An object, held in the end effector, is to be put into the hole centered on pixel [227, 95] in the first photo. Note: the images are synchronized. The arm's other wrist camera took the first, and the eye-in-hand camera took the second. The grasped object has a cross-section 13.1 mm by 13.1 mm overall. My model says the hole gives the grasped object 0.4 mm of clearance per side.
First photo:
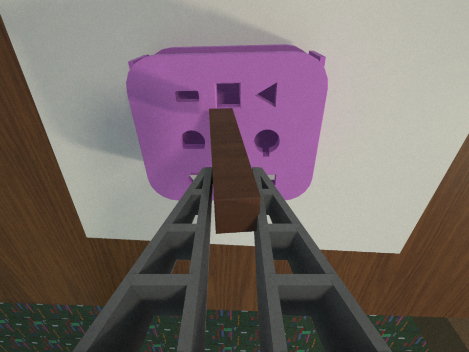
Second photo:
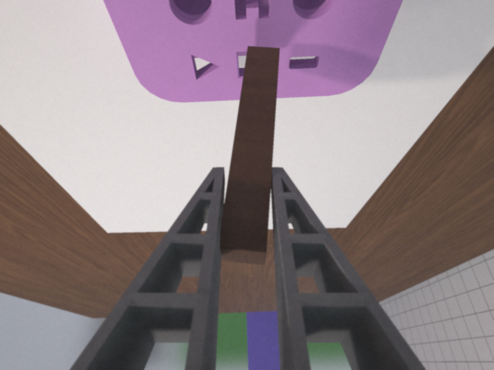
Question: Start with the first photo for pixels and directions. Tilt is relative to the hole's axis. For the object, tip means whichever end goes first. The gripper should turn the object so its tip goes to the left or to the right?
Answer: So the tip goes to the right.

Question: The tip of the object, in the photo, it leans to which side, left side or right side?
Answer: left

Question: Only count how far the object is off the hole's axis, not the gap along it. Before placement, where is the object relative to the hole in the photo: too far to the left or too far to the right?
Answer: It's too far to the left.

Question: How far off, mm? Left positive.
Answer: 1.3 mm

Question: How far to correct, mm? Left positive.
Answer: -1.3 mm

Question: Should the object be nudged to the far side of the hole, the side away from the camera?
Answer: No

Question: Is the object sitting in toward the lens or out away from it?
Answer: out

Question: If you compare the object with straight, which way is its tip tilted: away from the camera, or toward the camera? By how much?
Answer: Away from the camera, 2 degrees

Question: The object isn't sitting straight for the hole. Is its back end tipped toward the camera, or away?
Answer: Toward

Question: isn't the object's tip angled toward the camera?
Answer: no
